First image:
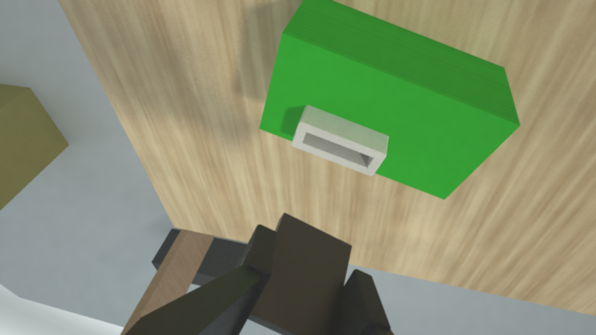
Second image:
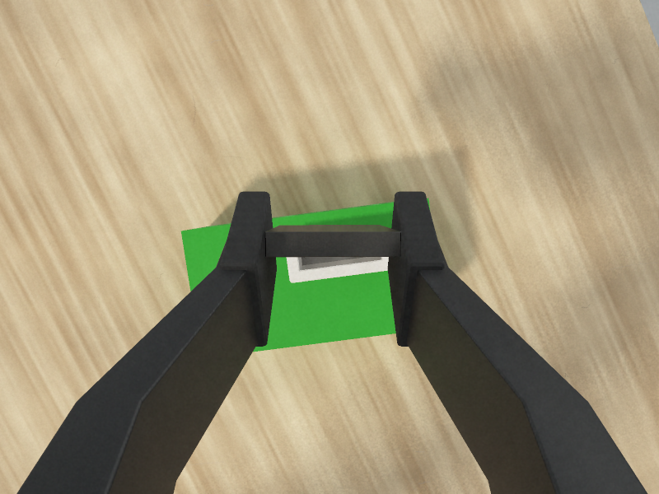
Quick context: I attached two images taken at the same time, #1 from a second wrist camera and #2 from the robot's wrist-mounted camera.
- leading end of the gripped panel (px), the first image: [315, 231]
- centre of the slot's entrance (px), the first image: [337, 150]
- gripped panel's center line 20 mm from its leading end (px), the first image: [301, 279]
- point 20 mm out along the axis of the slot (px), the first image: [327, 185]
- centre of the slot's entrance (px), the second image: [339, 256]
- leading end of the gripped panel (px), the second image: [330, 234]
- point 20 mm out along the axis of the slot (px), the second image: [340, 262]
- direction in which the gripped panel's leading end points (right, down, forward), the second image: [-0.02, -0.08, 1.00]
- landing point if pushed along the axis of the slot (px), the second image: [330, 228]
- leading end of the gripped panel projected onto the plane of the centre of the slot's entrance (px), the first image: [333, 167]
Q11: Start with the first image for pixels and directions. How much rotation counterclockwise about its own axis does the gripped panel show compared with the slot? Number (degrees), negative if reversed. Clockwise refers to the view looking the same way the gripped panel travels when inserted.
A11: -8
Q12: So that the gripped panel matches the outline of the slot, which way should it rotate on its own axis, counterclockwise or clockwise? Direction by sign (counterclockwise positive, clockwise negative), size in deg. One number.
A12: 8
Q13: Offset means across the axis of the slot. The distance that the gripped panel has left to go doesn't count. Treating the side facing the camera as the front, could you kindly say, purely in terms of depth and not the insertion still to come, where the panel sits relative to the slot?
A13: Behind it
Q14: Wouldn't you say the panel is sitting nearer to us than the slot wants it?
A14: No
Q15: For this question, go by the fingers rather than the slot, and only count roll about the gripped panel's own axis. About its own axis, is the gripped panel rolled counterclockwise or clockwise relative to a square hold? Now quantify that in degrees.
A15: 0°
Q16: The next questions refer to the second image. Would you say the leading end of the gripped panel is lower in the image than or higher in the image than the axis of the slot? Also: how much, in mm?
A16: 10.0 mm higher
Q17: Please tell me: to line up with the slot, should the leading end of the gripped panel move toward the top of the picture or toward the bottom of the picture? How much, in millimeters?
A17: 10.0 mm down
